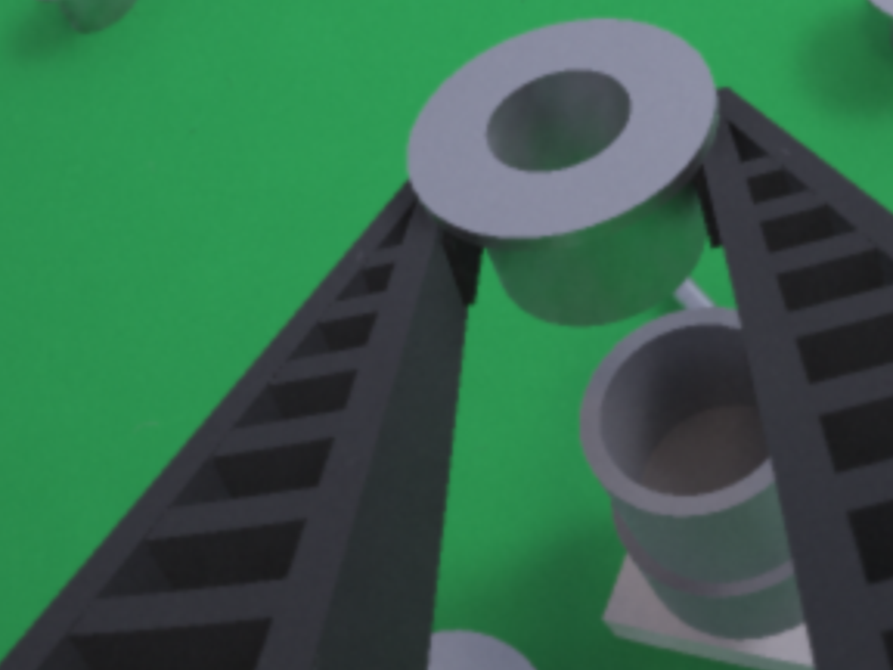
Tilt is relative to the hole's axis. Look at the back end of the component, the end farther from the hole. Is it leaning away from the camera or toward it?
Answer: Away

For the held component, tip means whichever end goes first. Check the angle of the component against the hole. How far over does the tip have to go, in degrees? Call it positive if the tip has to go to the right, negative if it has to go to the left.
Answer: +4°

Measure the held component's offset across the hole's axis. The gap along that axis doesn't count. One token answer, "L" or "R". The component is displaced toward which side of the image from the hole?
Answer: L

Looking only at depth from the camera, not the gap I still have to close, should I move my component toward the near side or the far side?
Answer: Toward the near side.

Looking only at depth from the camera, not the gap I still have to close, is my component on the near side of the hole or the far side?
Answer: It's on the far side.
